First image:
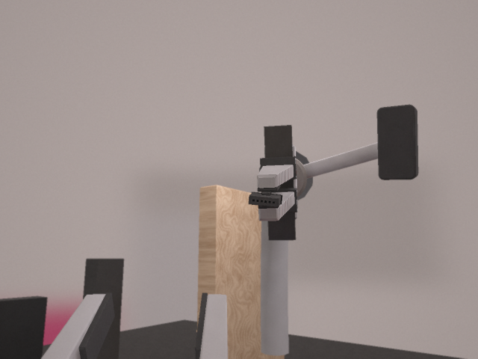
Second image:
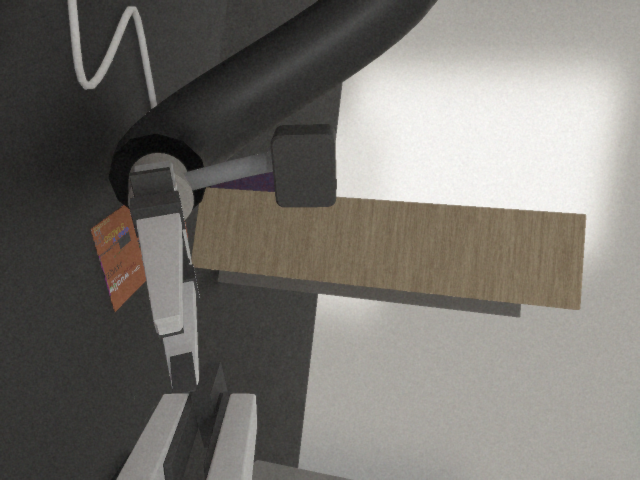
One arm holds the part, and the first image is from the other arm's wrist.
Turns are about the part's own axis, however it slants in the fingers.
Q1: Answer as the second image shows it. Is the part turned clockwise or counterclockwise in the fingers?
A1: Counterclockwise

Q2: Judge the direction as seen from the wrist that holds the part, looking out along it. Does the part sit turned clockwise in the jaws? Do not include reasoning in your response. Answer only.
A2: No

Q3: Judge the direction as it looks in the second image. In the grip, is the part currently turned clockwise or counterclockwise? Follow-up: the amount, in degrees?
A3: Counterclockwise, 7 deg

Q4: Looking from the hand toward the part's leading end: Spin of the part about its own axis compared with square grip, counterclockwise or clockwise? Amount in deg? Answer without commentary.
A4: Counterclockwise, 7 deg
